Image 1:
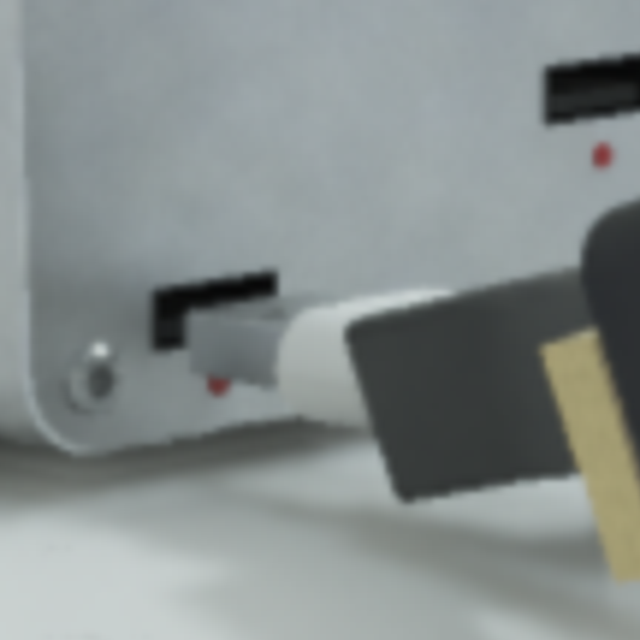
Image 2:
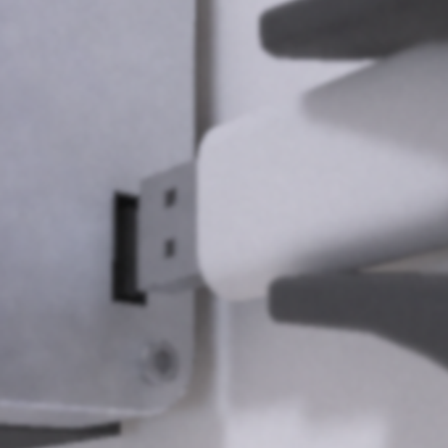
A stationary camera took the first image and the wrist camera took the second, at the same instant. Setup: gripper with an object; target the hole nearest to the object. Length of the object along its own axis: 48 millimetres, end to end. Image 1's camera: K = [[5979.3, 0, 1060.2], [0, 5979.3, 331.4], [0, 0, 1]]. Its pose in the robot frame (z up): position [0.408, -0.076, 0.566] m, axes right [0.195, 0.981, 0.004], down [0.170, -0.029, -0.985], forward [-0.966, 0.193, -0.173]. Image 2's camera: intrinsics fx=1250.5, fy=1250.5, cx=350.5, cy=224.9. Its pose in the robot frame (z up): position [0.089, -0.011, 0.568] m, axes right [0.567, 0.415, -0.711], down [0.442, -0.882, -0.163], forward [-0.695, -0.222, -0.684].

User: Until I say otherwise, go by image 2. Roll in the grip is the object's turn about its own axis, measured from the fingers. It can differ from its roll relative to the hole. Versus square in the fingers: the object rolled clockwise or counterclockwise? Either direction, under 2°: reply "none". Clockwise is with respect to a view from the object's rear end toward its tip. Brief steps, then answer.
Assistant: Across its tip, its midline runs from x=154, y=293 to x=155, y=183
Square in the fingers, that would run from x=162, y=293 to x=146, y=182
So it's rolled about 11° clockwise
Final answer: Clockwise
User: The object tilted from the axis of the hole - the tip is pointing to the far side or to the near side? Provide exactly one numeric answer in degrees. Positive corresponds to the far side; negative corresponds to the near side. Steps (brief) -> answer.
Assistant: Tip at x=154, y=237
30 mm back along its center line: x=355, y=171
If it were straight, that would be at x=354, y=171
The difference has a component of 1.0 px to the far side
At about 7.48 px/mm, that's 1.0 / 7.48 = 0.1 mm
Its rear end leans asin(0.1 / 30) = 0° that way
Final answer: 0
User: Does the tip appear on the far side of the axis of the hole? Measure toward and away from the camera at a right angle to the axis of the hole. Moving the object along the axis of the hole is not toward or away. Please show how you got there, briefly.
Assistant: Image 2: tip at x=154, y=237, hole at x=130, y=248
Image 1: tip at x=249, y=331, hole at x=215, y=310
Let g be the gap along the axis, d the offset away from image 2's camera, and s the offset downward in image 2
s ≈ -0.3 mm
In image 2 it looks 2.8 mm out along the axis: 0.6 g + 0.8 d = 2.8
In image 1 it looks 1.1 mm across the axis (down is positive): 0.78 d + 0.62 s = 1.1
Solving: g = 2.5 mm, d = 1.6 mm
Final answer: Yes
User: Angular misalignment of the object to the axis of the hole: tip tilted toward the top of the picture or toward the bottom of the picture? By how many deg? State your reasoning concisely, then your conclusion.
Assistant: Tip at x=154, y=237
30 mm back along its center line: x=355, y=171
If it were straight, that would be at x=354, y=171
The difference has a component of 0.2 px toward the bottom of the picture
At about 11.17 px/mm, that's 0.2 / 11.17 = 0.0 mm
Its rear end leans asin(0.0 / 30) = 0° that way
Final answer: 0°
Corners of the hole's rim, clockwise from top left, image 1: x=149, y=289, x=278, y=268, x=279, y=332, x=151, y=354
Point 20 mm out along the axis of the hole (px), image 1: x=410, y=343
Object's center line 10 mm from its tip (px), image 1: x=345, y=348
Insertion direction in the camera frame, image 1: [-0.76, -0.11, 0.63]
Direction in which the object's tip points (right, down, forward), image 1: [-0.76, -0.12, 0.63]
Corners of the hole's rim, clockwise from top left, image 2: x=112, y=189, x=149, y=197, x=147, y=307, x=110, y=302
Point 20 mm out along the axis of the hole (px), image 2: x=252, y=208
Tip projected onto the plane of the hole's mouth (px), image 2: x=140, y=242
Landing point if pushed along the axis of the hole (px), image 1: x=225, y=327
